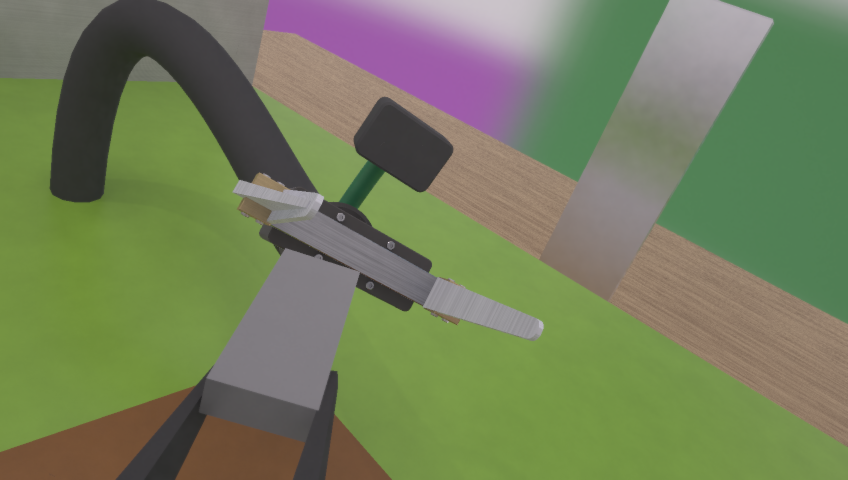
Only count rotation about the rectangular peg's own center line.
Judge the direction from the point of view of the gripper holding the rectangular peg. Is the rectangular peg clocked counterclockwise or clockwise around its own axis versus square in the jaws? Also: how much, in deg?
16 degrees clockwise
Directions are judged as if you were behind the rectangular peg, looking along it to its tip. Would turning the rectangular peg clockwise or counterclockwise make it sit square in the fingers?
counterclockwise
